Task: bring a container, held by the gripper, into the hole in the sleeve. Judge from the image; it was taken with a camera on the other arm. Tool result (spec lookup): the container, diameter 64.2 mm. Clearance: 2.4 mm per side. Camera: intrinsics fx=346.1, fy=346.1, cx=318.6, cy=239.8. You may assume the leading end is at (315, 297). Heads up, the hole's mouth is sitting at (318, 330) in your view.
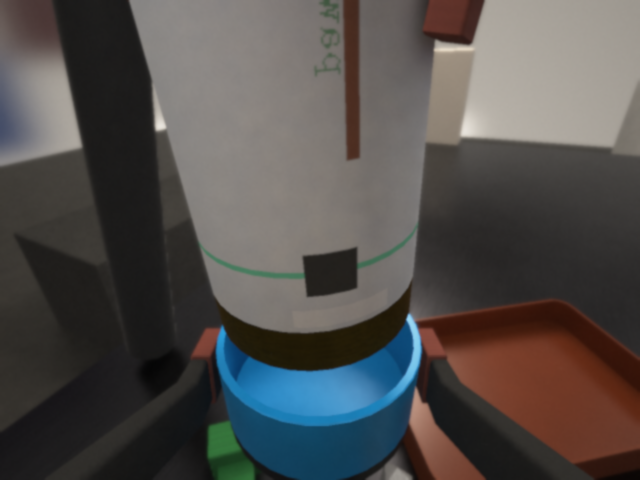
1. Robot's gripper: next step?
Swing the container's rear end 3 deg to the right and 2 deg further from the camera, pivoting on its leading end. Then push it straight in.
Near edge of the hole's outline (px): (321, 416)
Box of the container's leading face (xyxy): [228, 250, 403, 369]
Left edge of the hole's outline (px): (226, 333)
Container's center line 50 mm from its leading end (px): (302, 158)
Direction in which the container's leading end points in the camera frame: [0.06, 0.85, 0.52]
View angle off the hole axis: 47 deg
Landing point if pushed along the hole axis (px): (316, 331)
